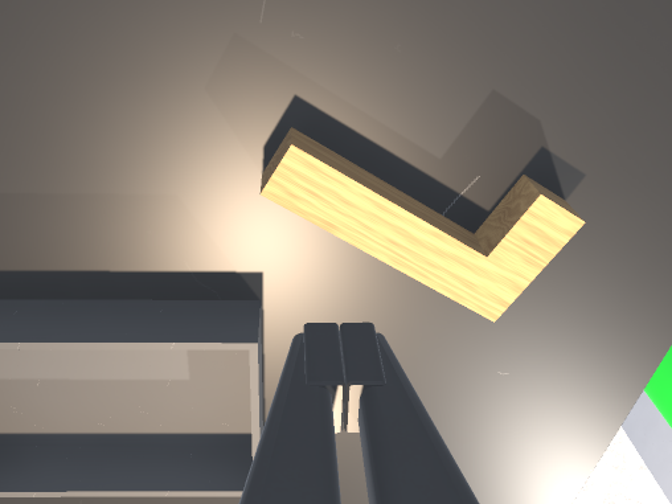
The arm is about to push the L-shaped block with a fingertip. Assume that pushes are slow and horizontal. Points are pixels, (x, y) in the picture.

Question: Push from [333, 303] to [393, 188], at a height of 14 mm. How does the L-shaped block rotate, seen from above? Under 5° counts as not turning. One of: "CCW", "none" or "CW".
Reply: CW

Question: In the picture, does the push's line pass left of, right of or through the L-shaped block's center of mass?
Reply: Left of it

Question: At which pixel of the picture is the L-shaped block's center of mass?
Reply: [425, 228]
